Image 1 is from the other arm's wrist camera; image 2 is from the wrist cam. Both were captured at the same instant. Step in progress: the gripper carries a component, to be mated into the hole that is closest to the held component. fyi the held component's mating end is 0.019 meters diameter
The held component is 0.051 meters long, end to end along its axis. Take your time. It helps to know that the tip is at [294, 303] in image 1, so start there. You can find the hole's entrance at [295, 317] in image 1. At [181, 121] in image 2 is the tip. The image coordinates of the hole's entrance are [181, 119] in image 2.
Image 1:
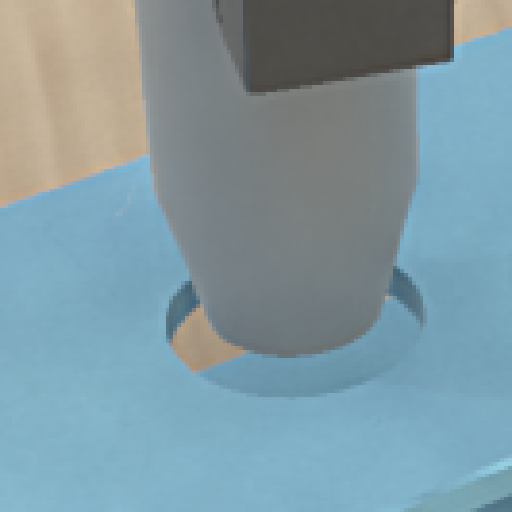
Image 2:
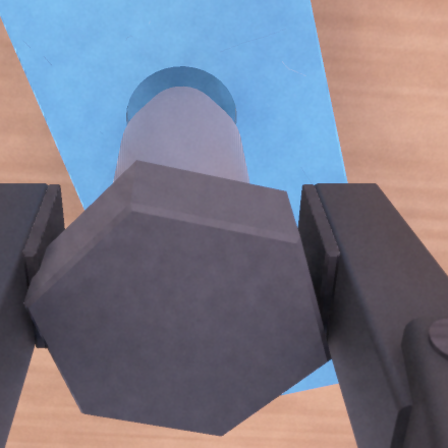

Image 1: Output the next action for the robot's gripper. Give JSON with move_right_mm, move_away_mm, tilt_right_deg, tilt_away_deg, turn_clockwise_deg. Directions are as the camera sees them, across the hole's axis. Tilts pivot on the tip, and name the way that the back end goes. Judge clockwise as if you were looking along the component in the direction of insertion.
{"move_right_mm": 0.0, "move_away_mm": 0.0, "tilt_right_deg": 0, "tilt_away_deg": 0, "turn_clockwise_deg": 0}
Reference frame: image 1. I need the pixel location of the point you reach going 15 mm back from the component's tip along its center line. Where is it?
[282, 126]
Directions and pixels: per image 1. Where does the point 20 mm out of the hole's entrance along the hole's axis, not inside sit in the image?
[279, 79]
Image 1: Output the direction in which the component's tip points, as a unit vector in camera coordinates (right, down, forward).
[0.03, 0.70, 0.72]
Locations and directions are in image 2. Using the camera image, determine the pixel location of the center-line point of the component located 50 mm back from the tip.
[181, 326]
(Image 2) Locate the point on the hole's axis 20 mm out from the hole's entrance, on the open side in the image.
[181, 174]
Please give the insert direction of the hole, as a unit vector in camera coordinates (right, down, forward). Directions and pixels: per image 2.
[0.00, -0.45, 0.89]
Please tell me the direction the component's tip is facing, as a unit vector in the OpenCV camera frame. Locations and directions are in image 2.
[0.00, -0.45, 0.89]
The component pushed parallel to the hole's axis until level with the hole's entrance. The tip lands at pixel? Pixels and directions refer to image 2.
[181, 119]
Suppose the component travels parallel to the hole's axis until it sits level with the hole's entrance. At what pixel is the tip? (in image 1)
[295, 317]
